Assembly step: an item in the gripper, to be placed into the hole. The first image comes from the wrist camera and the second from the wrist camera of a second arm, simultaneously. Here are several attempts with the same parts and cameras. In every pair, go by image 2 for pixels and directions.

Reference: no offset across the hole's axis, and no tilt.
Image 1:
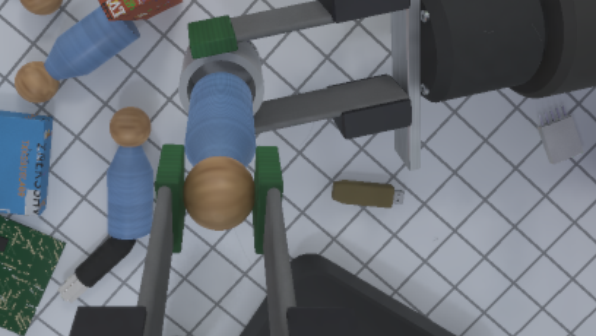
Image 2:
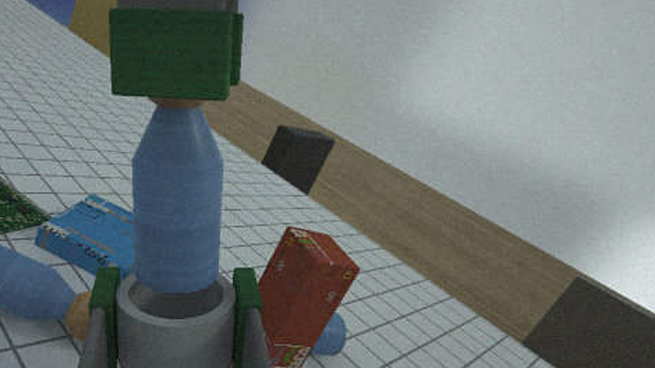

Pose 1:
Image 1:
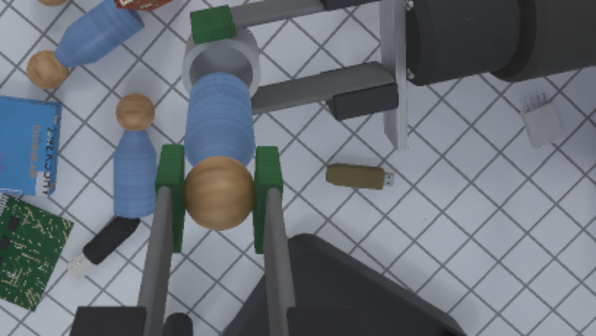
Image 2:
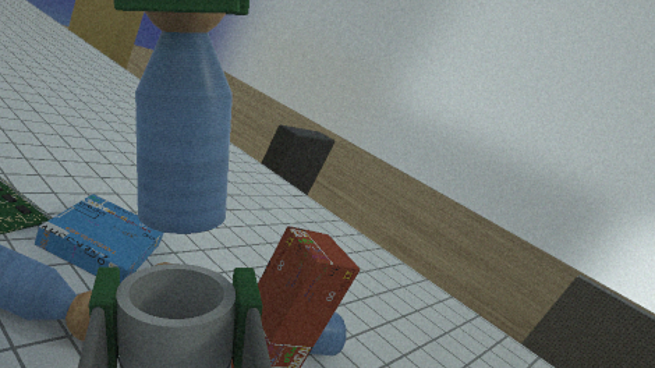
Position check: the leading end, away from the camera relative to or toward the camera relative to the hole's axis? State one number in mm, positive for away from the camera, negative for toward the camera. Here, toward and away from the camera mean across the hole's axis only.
0

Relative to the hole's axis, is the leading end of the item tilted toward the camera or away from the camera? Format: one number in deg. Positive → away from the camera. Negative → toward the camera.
+1

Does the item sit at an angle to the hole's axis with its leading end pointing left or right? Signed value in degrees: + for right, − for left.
0

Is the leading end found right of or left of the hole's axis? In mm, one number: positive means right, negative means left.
+1
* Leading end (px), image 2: (181,216)
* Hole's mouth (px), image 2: (176,291)
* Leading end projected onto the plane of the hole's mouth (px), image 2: (180,291)
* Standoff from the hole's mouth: 25 mm

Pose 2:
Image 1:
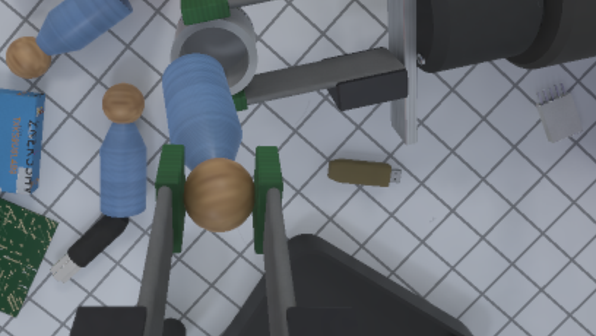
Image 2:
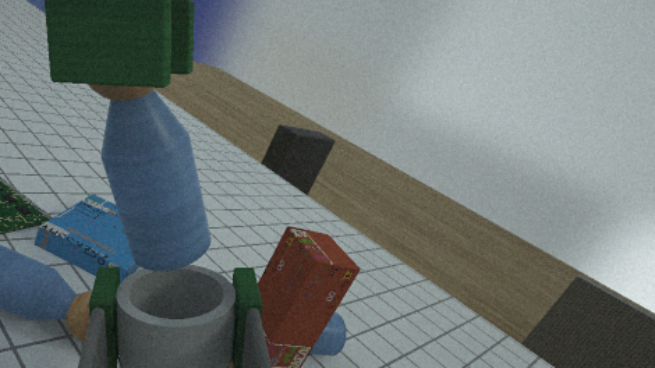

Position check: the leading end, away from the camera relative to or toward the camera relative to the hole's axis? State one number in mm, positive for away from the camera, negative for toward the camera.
+8

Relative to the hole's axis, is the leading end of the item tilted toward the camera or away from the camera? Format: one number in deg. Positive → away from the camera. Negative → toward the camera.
+9

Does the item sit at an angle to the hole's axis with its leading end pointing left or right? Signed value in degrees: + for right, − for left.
+13

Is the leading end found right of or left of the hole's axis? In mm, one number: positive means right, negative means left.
-2
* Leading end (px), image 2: (171,246)
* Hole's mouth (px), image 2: (176,291)
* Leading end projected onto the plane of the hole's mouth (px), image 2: (171,277)
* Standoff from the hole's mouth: 11 mm
